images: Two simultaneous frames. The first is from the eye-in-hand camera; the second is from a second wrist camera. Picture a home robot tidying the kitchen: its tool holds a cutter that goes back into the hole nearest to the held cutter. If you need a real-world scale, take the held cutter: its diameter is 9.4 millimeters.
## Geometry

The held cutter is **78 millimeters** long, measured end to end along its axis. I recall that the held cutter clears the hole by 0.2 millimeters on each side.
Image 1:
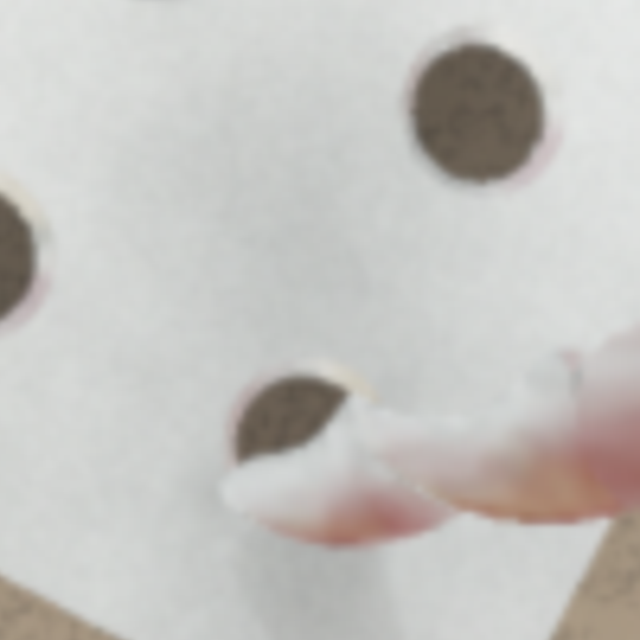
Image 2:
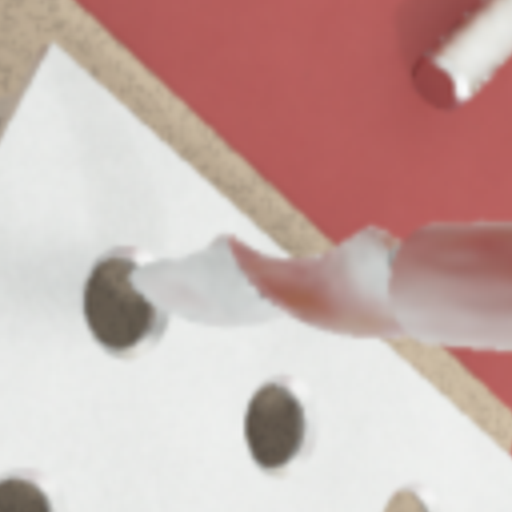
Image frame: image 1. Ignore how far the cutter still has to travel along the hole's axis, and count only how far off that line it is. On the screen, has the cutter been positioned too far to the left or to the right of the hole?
It has been positioned too far to the left.
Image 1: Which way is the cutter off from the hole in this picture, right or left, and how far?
Left, 3 mm
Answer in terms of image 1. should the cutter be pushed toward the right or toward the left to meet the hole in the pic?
toward the right
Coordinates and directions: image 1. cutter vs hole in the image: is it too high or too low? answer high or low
low
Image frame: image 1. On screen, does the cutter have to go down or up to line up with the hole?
Up
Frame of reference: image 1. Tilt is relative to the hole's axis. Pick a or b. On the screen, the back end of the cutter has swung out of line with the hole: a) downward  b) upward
b
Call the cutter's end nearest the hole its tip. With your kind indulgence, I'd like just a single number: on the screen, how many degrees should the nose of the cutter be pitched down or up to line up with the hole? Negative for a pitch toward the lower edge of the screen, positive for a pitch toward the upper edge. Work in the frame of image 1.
+4°
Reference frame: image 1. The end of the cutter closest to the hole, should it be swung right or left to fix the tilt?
It should be swung right.
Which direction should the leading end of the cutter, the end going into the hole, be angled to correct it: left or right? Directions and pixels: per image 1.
right
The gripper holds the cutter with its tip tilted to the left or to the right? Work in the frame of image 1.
The tip is tilted to the left.
